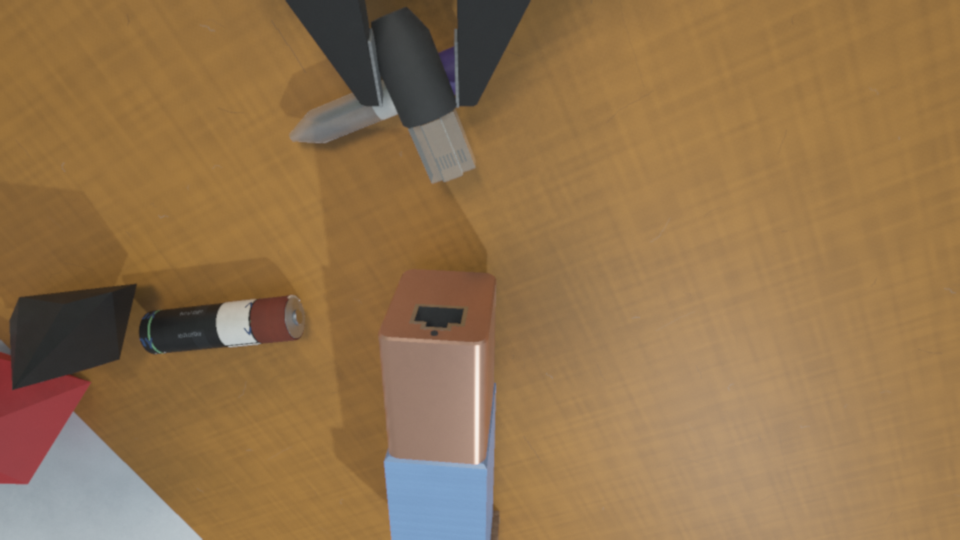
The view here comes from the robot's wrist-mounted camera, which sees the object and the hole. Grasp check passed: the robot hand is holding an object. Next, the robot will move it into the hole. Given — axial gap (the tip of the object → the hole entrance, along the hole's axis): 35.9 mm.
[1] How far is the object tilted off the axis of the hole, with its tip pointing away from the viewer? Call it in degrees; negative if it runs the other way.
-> -2.4
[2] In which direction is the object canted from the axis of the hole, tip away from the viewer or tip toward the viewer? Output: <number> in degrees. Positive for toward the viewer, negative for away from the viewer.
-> 2.4
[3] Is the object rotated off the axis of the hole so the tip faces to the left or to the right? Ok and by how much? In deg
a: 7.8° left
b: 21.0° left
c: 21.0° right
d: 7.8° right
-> c
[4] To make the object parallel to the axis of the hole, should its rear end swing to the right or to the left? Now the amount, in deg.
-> Right, 21.0°
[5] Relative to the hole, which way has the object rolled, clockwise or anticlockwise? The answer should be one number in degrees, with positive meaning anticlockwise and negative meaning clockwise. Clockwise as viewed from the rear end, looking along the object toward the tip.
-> 6.3
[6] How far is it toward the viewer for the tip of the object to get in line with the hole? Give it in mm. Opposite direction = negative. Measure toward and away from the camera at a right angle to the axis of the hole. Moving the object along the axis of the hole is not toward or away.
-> 10.5
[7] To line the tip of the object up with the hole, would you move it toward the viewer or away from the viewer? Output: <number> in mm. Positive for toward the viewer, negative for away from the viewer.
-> 10.5
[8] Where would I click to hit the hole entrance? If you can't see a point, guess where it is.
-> (439, 314)
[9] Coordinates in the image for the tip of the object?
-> (454, 172)
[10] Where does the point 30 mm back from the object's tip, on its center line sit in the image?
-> (405, 54)
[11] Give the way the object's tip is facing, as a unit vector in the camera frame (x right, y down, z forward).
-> [0.35, 0.83, 0.44]
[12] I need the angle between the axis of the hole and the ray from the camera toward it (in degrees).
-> 56.6°
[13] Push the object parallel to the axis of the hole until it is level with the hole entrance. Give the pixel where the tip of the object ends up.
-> (455, 293)
